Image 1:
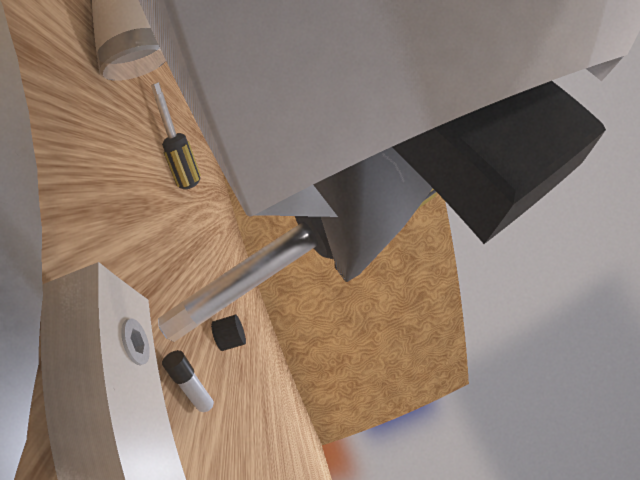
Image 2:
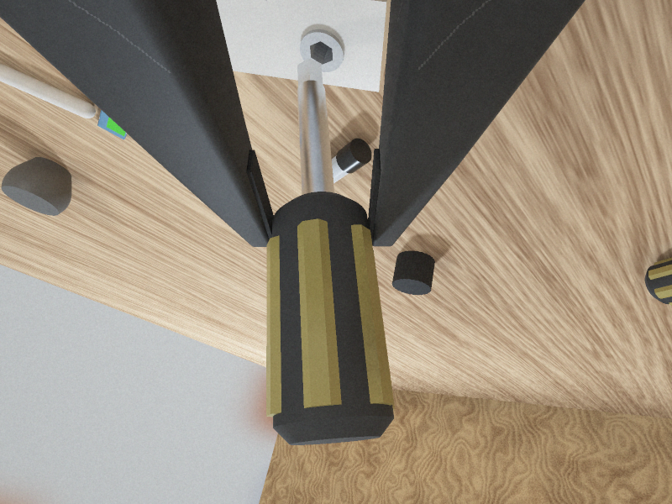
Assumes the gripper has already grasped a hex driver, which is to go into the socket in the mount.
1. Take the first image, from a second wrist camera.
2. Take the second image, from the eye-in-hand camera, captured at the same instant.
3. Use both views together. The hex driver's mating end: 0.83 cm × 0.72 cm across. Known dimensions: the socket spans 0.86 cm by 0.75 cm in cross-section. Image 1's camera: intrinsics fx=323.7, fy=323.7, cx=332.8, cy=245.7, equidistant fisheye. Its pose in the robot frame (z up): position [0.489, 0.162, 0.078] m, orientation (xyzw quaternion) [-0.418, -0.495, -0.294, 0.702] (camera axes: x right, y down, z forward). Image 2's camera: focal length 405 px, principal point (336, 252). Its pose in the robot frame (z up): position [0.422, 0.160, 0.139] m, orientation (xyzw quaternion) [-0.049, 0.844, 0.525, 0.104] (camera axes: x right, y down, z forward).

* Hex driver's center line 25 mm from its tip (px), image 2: (313, 129)

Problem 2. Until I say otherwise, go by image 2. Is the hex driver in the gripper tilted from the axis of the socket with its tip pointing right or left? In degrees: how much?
16 degrees left

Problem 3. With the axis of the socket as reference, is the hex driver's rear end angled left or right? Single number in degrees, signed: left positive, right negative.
-16
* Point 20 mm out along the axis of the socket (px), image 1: (193, 325)

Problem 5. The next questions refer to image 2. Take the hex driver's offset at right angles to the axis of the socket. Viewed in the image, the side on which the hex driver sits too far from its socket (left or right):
Left

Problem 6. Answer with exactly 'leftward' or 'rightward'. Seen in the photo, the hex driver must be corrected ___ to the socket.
rightward

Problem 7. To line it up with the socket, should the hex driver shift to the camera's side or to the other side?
the other side
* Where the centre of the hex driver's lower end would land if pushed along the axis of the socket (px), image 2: (319, 43)
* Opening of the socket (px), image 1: (137, 341)
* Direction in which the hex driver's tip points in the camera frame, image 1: [-0.80, 0.54, -0.27]
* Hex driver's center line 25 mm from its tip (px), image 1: (233, 284)

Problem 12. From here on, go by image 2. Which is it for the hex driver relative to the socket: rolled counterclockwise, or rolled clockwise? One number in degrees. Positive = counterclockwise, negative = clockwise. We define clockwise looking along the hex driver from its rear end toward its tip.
0
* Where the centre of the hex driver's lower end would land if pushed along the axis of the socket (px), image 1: (132, 340)
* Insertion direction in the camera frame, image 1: [-0.94, 0.30, -0.16]
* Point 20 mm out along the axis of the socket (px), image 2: (305, 96)
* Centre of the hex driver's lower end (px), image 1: (164, 331)
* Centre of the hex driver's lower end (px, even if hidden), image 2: (309, 69)
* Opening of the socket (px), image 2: (321, 53)
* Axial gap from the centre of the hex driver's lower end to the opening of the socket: 11.9 mm

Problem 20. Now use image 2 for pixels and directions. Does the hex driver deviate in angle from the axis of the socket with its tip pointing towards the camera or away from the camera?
Away

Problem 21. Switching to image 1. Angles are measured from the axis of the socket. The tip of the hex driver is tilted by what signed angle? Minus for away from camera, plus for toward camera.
+6°

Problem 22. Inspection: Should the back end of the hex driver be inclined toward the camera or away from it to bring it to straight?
The back end should be inclined 6° toward the camera.
